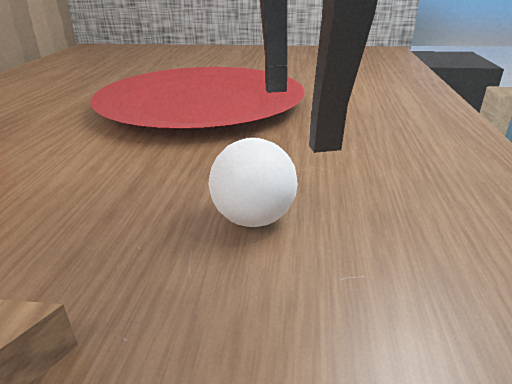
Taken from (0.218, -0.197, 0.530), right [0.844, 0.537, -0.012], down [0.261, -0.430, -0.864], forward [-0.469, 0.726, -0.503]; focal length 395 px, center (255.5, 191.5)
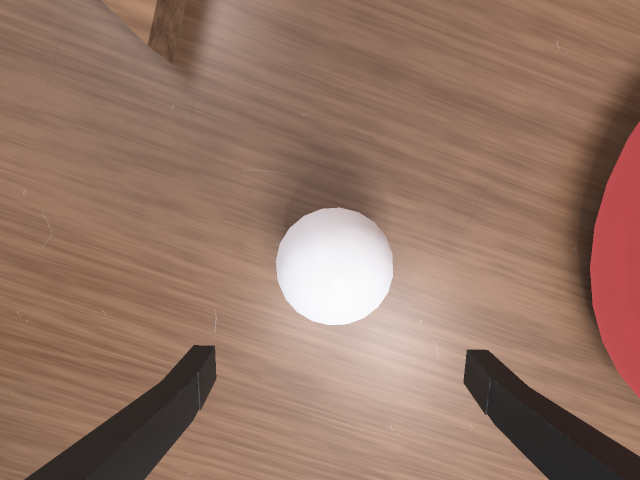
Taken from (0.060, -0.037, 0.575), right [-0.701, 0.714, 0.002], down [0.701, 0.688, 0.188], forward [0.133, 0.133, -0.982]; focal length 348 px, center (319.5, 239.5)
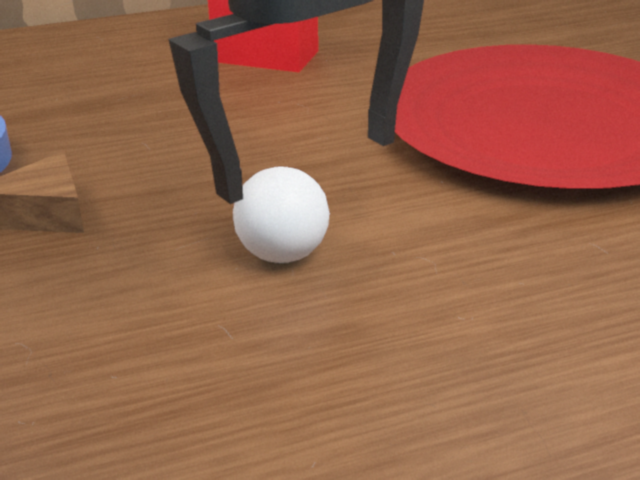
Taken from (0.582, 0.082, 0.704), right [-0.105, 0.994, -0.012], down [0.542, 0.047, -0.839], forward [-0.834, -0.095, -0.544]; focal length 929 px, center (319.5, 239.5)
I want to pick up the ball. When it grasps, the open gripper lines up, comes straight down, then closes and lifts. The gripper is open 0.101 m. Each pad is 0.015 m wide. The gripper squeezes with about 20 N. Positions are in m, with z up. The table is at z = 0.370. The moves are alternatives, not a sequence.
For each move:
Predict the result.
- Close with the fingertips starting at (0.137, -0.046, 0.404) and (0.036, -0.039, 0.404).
The fingers miss it, and close on air.
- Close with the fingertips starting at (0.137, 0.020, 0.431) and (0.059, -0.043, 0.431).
The fingers miss it, and close on air.
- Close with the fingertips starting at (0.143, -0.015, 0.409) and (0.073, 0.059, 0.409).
It slips out as the fingers close.
